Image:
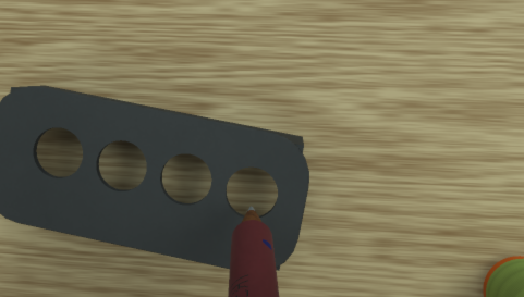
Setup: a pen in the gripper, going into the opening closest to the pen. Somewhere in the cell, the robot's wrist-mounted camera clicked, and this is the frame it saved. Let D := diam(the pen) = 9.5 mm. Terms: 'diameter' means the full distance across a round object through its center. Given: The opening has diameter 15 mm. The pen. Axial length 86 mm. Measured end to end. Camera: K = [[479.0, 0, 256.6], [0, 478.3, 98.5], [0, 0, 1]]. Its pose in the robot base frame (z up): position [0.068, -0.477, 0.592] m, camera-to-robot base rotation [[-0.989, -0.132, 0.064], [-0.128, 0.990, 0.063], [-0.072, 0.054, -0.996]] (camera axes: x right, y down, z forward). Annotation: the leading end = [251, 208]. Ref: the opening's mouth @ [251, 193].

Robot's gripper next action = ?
Tilt the pen's tail end 7.4° left and 5.8° to the near side, pivoting on its leading end. Then slide it straight in.
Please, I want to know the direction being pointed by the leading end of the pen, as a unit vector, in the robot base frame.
[0.11, -0.12, -0.99]
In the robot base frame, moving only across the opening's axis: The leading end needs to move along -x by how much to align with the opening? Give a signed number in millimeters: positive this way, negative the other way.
-1
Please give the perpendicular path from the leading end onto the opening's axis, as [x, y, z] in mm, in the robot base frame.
[0.9, -1.9, 0.0]
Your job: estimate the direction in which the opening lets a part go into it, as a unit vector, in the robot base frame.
[0.00, 0.00, -1.00]
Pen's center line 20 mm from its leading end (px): [252, 244]
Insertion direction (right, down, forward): [0.07, -0.05, 1.00]
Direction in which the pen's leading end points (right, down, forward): [-0.02, -0.19, 0.98]
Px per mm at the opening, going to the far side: 3.5
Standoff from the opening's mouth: 8 mm
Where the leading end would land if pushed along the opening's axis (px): [253, 199]
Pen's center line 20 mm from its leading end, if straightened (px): [243, 232]
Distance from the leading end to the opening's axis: 2 mm
